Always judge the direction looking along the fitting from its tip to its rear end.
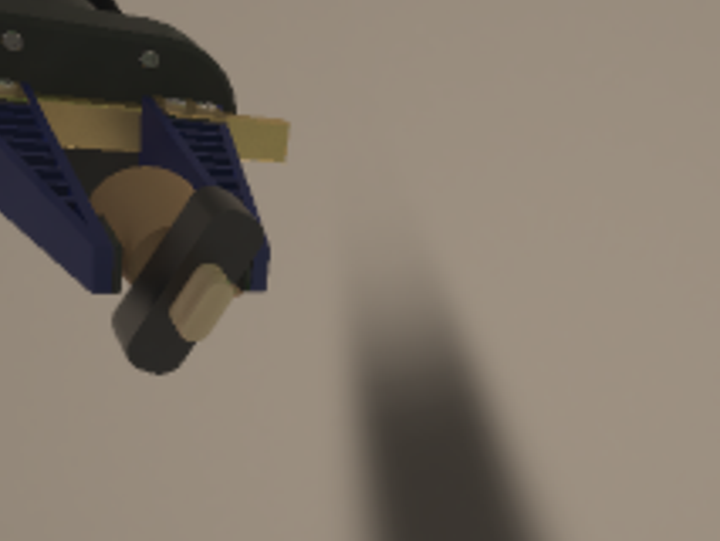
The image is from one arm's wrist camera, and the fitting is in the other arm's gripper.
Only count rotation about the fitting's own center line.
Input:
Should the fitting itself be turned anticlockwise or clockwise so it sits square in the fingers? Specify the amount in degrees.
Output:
28° anticlockwise
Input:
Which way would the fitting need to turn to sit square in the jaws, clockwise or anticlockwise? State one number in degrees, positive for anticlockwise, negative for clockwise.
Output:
+28
